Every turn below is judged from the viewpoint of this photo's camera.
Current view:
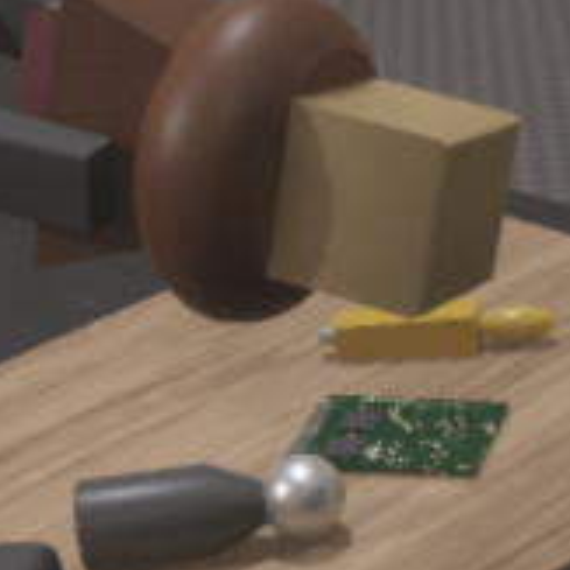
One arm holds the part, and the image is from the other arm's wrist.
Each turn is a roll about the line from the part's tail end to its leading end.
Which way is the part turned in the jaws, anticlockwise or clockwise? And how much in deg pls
clockwise, 14 degrees
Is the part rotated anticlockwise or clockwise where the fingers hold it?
clockwise
